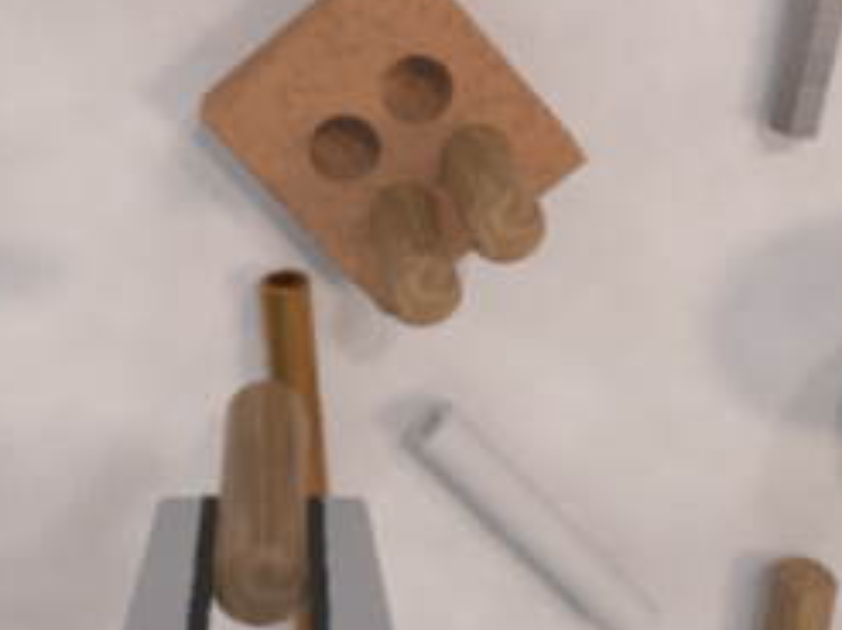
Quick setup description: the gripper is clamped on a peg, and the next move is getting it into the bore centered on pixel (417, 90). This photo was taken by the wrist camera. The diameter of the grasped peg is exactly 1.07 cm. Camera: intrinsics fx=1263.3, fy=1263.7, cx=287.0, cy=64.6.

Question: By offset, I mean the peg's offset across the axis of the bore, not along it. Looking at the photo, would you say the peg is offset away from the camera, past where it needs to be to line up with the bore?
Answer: Yes
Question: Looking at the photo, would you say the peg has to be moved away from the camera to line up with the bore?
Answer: No
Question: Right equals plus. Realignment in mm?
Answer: 26.2 mm
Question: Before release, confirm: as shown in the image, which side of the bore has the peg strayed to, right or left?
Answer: Left
